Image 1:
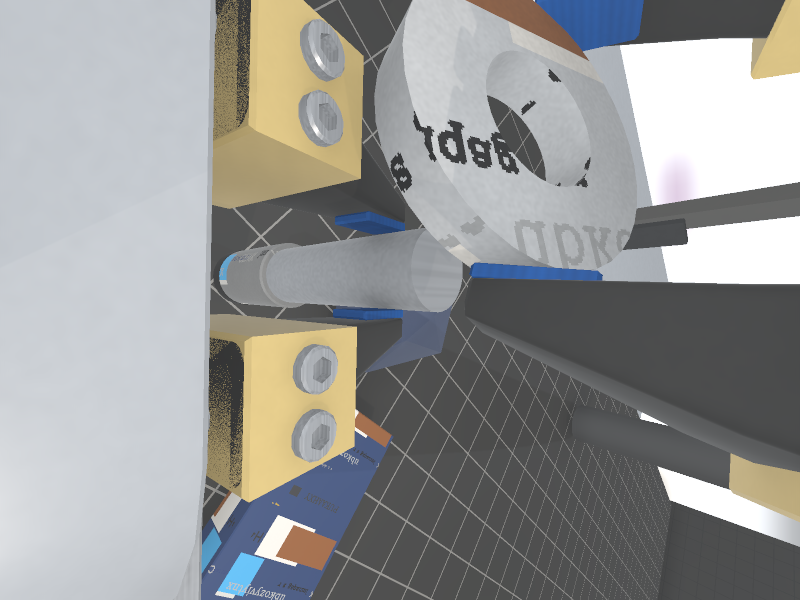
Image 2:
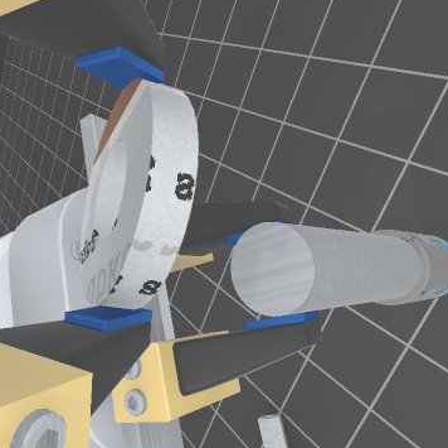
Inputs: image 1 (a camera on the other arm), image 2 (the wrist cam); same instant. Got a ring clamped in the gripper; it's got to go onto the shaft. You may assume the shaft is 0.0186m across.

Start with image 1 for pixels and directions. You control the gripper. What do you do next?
Tilt the ring's tail end 17.7° down in the image and 14.8° away from the camera, pivoting on its leading end. Move the ring 18.8 mm down in the image and 6.6 mm away from the camera. Then guide it straight on.
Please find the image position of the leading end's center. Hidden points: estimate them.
(500, 152)
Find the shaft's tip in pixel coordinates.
(439, 269)
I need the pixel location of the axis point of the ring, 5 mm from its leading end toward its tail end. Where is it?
(526, 131)
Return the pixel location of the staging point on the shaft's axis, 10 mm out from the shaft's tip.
(480, 267)
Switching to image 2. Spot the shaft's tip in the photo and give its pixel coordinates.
(269, 268)
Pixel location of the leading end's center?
(146, 200)
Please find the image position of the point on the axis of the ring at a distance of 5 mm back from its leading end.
(122, 195)
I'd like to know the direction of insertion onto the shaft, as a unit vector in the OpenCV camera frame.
[0.75, 0.05, 0.66]
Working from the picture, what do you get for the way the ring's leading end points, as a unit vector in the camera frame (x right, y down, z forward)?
[0.93, 0.17, 0.33]
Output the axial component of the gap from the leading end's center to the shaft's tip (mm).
19.3
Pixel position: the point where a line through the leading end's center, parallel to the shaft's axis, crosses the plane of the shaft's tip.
(209, 208)
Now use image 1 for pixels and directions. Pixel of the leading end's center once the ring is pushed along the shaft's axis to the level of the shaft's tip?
(407, 179)
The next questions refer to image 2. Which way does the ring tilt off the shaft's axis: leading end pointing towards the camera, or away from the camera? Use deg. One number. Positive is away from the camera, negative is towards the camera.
-22.1
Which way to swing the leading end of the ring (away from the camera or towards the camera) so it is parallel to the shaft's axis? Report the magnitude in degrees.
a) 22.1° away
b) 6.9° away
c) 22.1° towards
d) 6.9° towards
a
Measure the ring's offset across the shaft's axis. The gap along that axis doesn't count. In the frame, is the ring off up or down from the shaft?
up
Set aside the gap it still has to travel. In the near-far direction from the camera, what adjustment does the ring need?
Move it nearer the camera.
